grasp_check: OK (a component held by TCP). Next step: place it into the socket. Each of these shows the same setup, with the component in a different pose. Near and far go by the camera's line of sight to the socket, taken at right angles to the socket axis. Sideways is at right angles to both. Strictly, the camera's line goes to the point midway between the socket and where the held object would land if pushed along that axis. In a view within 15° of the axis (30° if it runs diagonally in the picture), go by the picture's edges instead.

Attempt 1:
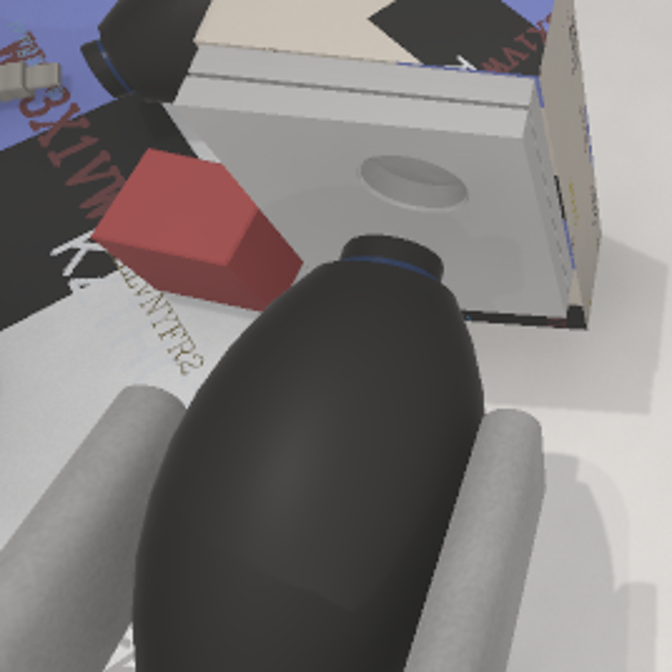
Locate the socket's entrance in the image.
(413, 185)

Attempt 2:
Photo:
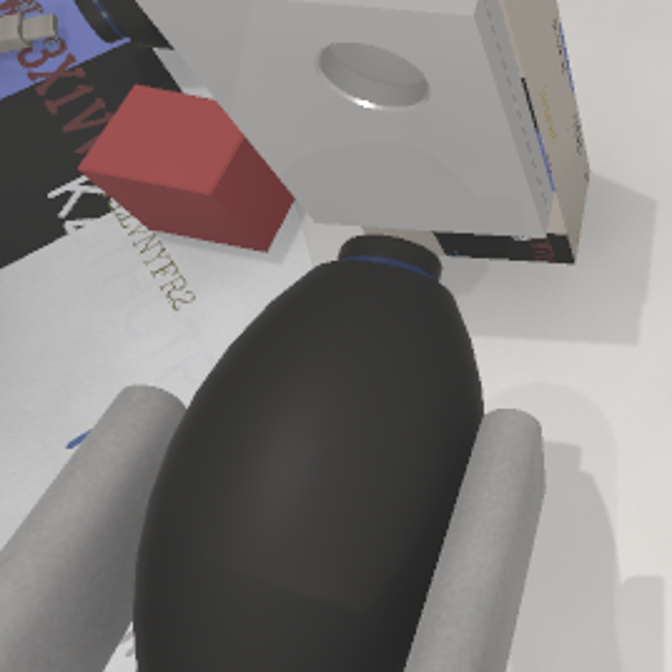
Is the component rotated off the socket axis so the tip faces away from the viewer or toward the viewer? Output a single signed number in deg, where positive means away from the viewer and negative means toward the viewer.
0
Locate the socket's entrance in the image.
(373, 78)

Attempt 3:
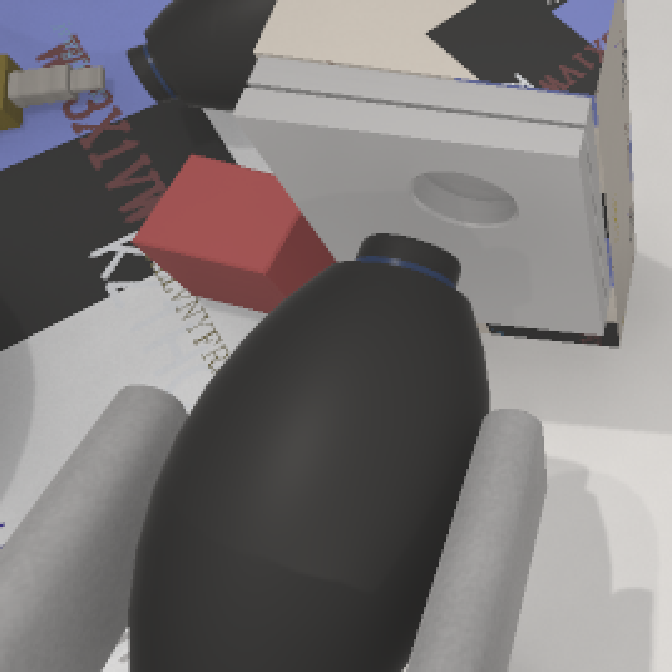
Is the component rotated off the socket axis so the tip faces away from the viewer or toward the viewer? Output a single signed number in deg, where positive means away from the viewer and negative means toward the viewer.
-6
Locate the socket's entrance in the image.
(464, 201)

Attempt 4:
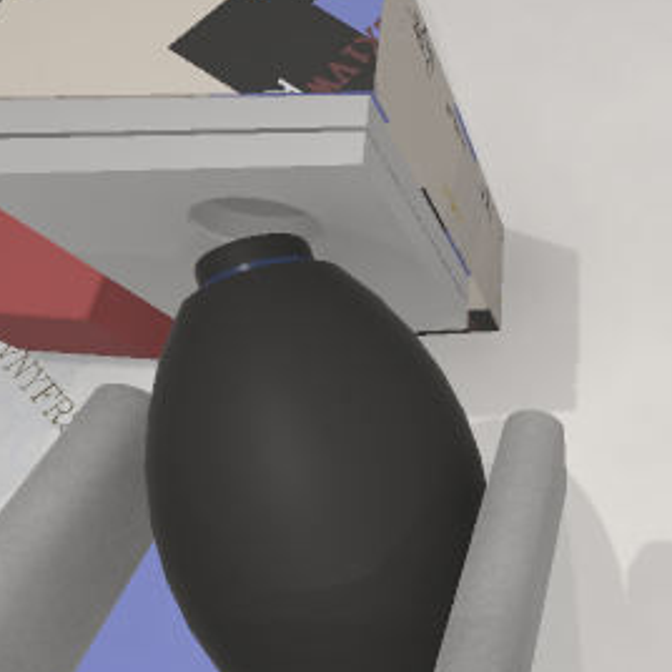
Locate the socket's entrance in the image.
(257, 224)

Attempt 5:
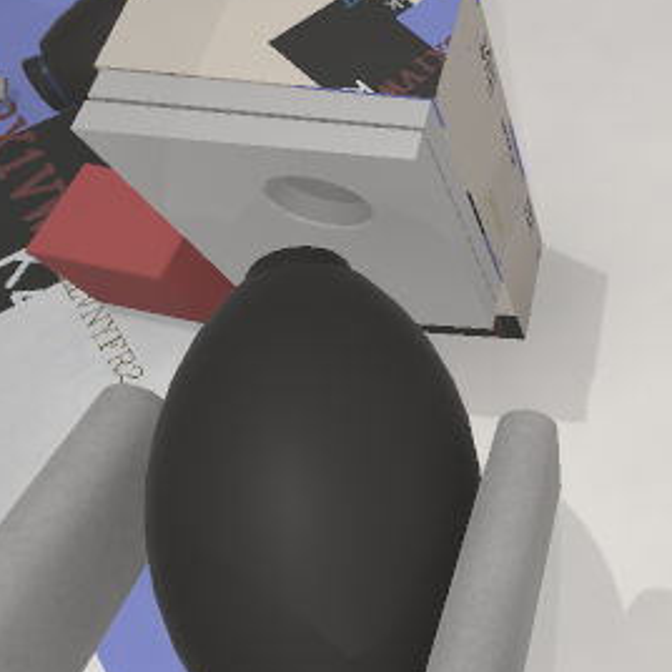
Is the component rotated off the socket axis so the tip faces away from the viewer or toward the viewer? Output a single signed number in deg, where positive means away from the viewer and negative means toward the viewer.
18
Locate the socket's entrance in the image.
(318, 204)
